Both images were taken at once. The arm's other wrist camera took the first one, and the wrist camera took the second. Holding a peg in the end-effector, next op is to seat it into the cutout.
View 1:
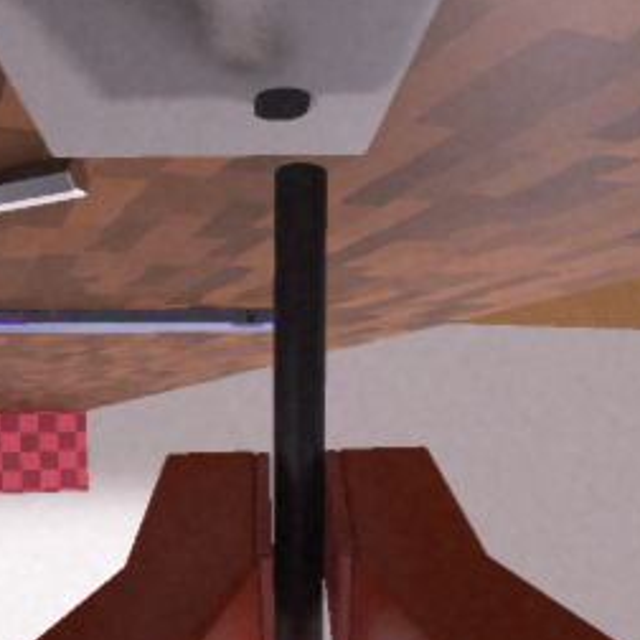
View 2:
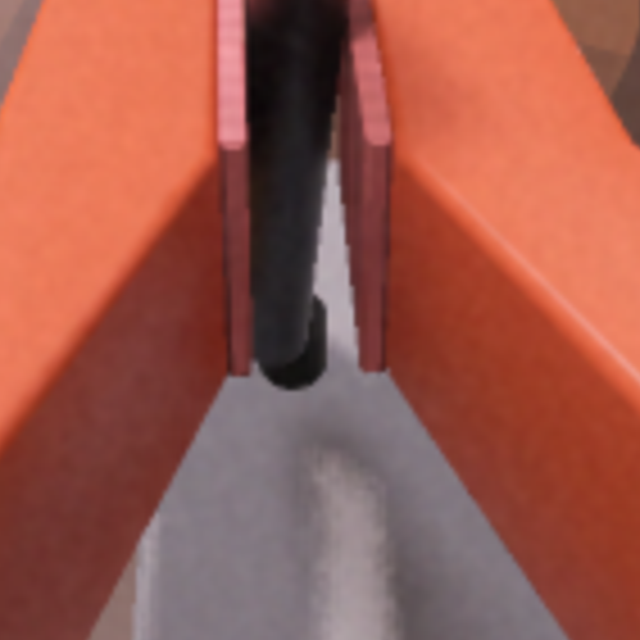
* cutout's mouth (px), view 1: (281, 105)
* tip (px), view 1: (300, 174)
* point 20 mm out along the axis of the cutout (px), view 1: (285, 300)
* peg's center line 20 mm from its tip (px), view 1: (299, 370)
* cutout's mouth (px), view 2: (292, 336)
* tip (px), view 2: (272, 314)
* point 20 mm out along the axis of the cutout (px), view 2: (296, 227)
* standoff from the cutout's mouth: 0.0075 m
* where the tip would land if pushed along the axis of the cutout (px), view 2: (272, 351)
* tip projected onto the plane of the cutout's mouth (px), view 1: (298, 100)
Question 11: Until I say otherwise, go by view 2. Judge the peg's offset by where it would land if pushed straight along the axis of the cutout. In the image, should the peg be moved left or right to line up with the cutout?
Right
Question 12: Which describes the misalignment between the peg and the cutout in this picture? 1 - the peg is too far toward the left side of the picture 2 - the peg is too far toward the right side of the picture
1
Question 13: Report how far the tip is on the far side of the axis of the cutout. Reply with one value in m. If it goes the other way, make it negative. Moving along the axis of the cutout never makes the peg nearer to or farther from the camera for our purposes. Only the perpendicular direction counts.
-0.0013
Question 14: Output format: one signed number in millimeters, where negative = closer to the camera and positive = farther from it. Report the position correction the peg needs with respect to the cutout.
1.3
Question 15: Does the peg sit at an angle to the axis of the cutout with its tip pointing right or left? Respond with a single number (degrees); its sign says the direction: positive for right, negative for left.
-1
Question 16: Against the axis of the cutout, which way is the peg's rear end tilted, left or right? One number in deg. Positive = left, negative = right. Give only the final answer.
-1
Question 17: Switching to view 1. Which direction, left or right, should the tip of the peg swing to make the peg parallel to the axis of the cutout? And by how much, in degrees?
1° left
